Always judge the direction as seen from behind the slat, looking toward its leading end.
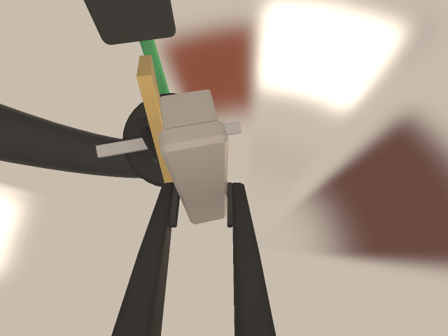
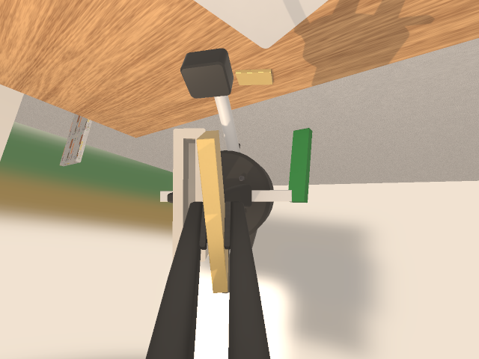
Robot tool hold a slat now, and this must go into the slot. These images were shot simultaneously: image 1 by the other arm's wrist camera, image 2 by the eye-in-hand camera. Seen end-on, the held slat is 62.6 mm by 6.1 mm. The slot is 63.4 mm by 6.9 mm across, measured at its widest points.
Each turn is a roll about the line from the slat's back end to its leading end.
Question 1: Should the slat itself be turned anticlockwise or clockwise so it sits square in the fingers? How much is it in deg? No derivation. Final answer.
3° clockwise

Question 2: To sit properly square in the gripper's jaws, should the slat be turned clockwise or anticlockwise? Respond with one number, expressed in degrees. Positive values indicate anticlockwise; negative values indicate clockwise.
-3
